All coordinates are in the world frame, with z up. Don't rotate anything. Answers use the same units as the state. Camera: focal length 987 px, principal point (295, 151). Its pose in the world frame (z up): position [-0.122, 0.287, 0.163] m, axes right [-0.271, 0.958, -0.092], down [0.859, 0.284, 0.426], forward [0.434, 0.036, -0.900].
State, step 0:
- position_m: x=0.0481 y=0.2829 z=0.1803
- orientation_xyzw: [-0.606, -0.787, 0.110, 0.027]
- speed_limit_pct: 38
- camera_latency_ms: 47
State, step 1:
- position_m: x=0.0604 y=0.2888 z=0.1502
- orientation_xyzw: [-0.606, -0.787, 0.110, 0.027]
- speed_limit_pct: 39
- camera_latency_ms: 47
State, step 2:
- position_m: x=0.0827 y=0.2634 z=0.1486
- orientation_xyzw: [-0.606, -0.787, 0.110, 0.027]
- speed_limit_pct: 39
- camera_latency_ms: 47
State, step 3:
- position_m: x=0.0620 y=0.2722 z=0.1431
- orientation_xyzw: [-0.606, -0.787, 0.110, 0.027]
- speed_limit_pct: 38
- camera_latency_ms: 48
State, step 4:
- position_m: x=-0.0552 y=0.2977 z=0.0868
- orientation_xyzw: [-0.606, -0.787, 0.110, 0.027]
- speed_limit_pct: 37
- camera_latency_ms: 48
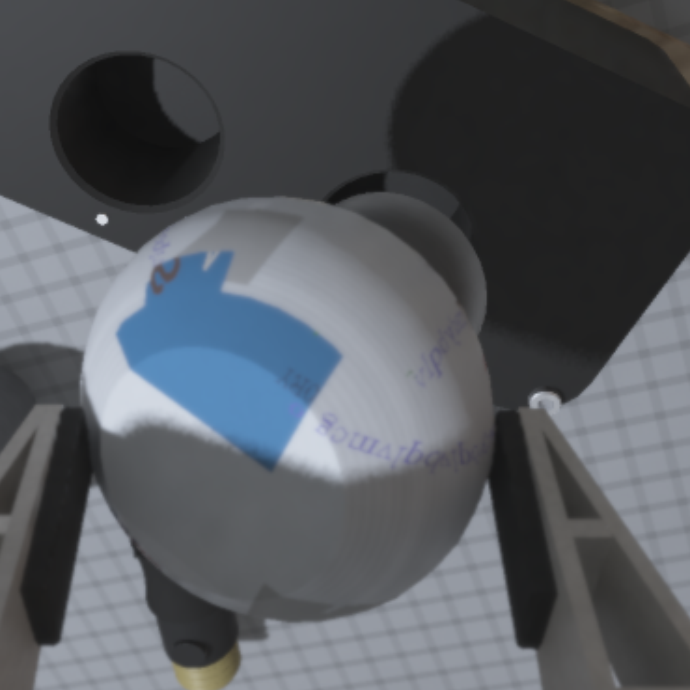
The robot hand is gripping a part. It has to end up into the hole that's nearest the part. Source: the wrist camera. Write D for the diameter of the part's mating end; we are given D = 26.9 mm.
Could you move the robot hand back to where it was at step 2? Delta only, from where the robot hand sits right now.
x=0.1379 y=-0.0343 z=0.0618
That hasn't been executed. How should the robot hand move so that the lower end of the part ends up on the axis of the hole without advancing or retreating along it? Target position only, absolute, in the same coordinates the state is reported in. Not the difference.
x=-0.0441 y=0.3009 z=0.0868
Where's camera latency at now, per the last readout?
48 ms
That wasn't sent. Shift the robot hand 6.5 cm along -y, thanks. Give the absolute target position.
x=-0.0552 y=0.2327 z=0.0868
